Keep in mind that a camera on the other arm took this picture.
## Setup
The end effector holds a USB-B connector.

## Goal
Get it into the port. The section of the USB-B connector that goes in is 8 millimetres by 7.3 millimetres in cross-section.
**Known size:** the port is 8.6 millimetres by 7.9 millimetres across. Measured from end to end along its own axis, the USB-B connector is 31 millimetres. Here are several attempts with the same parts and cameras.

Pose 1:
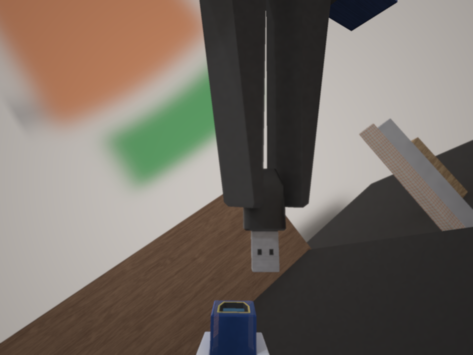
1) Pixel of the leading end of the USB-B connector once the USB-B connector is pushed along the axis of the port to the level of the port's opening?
[264, 307]

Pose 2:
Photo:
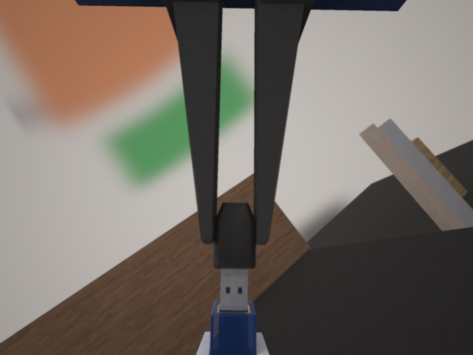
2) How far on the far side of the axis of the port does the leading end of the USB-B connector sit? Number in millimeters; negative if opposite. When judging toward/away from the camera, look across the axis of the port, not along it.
0.0
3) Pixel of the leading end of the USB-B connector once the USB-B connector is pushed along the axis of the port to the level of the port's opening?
[233, 307]

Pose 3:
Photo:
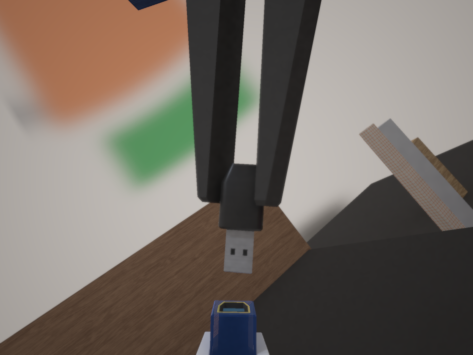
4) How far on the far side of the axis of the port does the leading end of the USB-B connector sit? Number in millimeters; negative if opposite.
-3.4
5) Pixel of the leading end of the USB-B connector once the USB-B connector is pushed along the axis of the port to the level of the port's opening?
[237, 311]

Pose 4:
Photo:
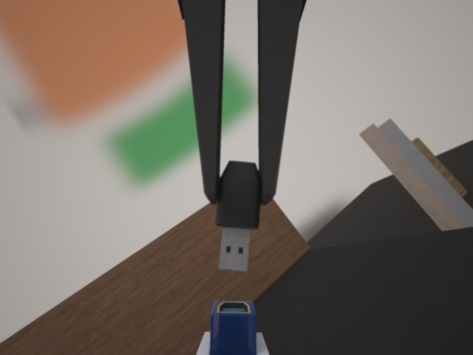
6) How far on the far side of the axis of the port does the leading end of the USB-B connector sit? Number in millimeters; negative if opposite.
-3.8
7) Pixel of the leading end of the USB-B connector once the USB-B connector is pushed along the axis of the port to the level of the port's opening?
[232, 311]

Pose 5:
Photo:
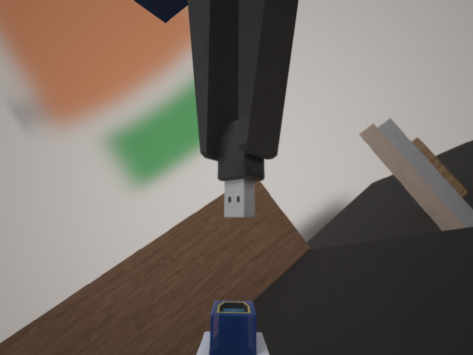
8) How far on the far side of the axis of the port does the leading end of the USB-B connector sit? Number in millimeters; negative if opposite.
-0.1
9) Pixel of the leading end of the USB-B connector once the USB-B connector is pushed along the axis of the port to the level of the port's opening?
[239, 307]

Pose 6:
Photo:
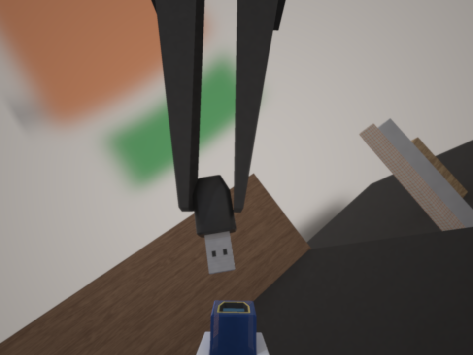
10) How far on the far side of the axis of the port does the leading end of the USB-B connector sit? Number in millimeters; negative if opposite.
+2.2
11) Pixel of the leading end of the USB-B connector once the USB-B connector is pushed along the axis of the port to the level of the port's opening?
[222, 304]

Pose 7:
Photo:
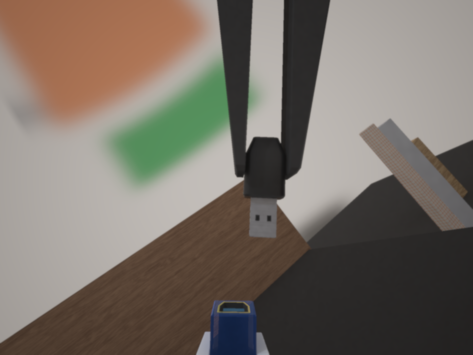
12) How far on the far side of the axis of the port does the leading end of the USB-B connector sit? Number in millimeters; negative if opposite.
-0.1
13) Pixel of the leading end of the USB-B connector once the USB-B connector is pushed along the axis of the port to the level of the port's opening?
[261, 308]
